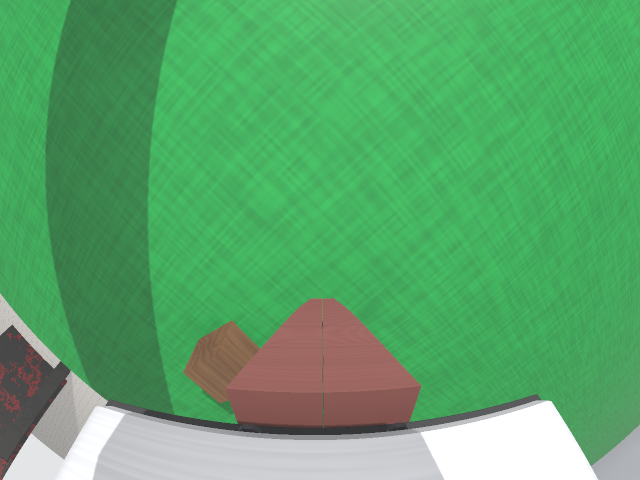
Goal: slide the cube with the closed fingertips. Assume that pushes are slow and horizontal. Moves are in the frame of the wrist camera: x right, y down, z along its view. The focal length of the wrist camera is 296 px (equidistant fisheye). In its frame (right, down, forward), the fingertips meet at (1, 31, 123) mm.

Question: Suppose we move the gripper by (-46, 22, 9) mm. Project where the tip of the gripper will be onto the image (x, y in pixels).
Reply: (226, 348)

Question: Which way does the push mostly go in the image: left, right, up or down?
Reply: left

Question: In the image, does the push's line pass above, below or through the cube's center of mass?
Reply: Above it

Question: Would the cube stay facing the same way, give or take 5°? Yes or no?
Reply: No
